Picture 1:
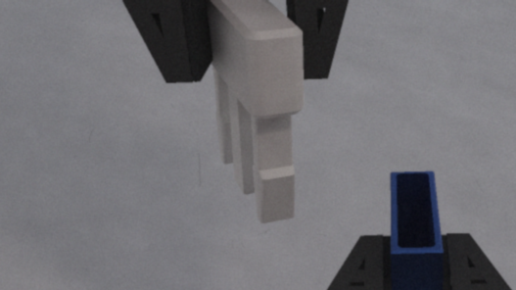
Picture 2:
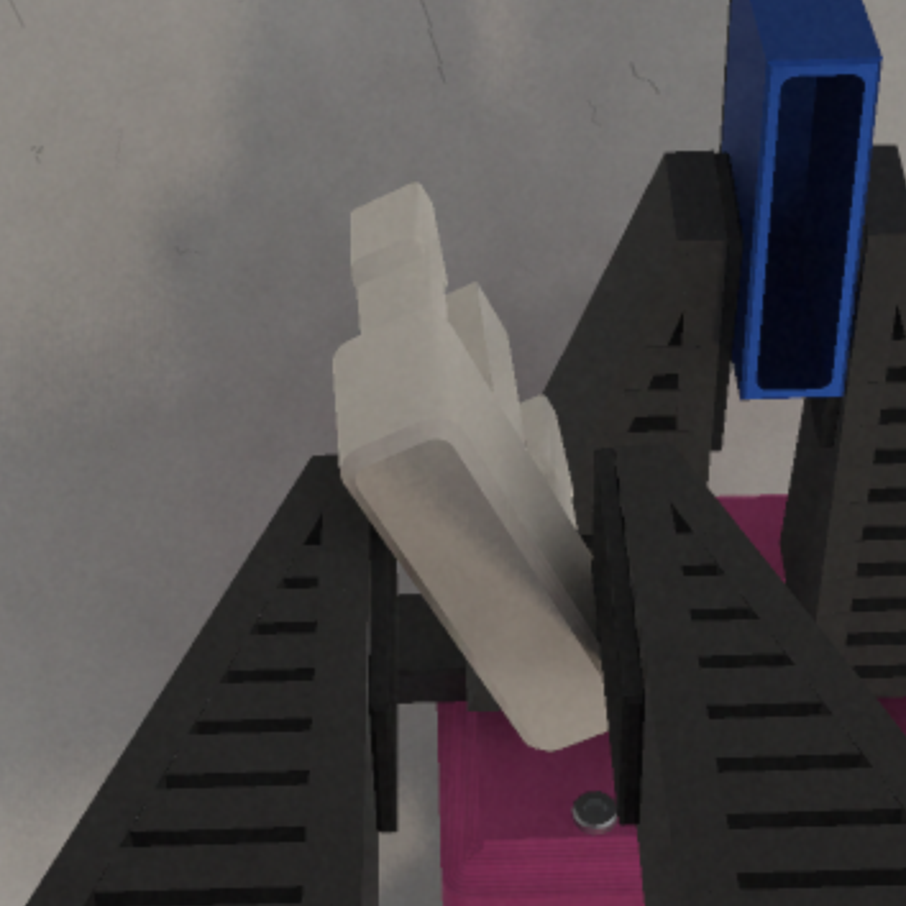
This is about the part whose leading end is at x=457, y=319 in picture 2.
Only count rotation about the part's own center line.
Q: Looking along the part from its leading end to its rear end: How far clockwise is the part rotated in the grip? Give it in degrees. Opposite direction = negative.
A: 24
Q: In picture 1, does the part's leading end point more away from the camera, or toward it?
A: Away
